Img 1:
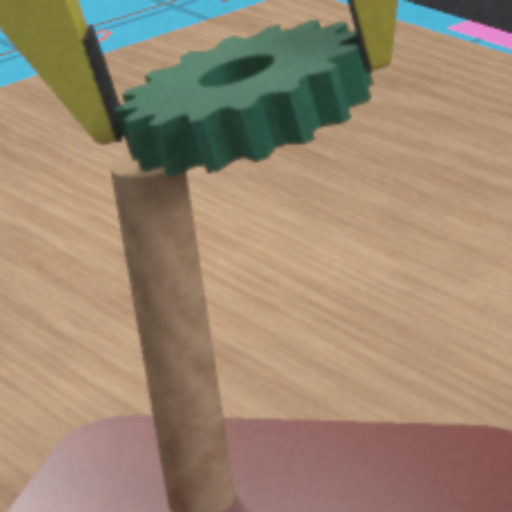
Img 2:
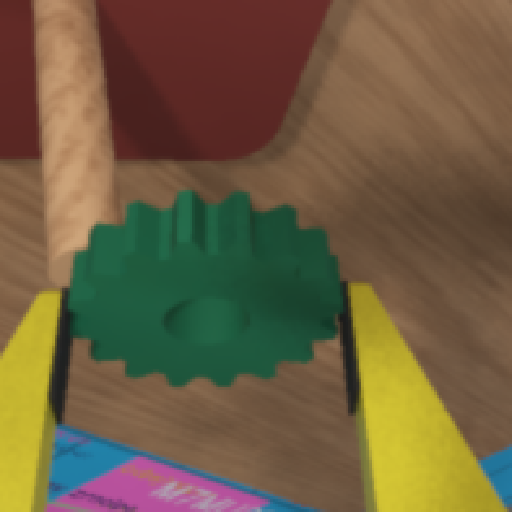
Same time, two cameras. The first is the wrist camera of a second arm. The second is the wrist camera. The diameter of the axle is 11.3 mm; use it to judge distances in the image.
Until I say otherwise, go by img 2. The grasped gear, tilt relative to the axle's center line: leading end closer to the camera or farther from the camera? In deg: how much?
1° farther
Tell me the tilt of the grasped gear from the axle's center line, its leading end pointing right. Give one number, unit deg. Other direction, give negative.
10
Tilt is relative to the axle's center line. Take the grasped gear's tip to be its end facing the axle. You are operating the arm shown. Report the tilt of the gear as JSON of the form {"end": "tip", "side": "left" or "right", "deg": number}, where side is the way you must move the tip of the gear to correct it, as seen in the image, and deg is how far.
{"end": "tip", "side": "left", "deg": 10}
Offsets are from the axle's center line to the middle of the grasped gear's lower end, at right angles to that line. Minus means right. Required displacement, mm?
16 mm
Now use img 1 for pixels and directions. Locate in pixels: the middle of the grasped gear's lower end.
(252, 121)
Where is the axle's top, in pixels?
(147, 162)
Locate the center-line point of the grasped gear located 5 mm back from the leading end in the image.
(242, 89)
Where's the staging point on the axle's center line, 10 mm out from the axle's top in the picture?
(136, 97)
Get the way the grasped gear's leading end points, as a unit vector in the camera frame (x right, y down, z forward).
[0.28, 0.82, 0.50]
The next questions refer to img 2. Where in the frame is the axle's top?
(88, 268)
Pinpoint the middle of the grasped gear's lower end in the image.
(206, 271)
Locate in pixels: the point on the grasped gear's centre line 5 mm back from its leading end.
(206, 302)
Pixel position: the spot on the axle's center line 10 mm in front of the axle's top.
(93, 331)
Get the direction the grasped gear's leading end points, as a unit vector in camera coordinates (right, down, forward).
[-0.04, -0.69, 0.72]
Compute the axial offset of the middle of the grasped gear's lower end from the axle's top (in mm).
4
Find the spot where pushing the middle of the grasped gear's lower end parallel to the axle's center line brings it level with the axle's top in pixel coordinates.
(201, 246)
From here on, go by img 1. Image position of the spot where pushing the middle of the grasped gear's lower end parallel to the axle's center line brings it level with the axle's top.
(255, 148)
